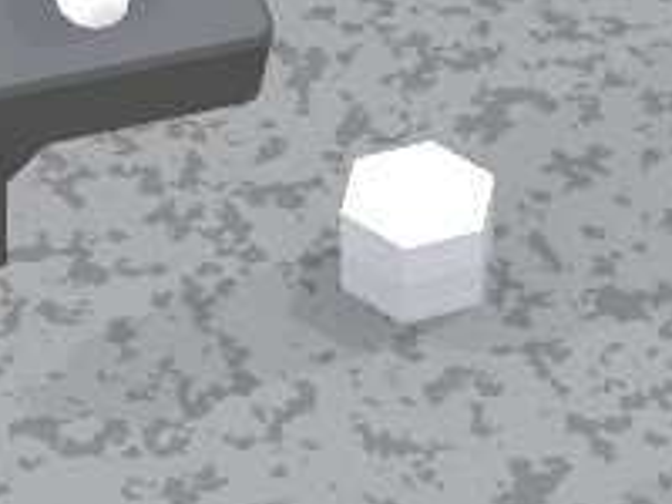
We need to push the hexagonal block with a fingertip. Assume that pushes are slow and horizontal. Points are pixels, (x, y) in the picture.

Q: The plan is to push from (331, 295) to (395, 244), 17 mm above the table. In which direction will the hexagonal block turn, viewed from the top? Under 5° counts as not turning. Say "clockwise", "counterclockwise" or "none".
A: none
